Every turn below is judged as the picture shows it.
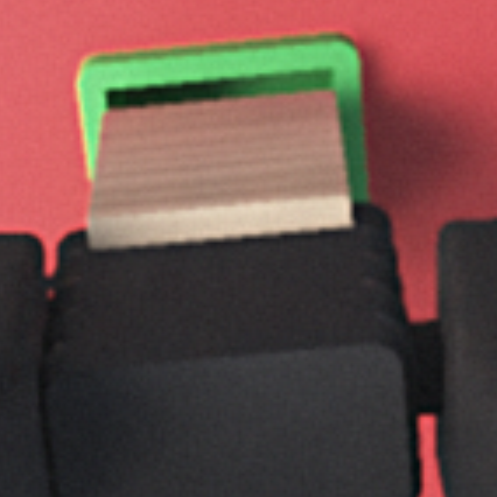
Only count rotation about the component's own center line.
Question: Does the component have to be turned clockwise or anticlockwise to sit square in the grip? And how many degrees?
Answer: 4° clockwise
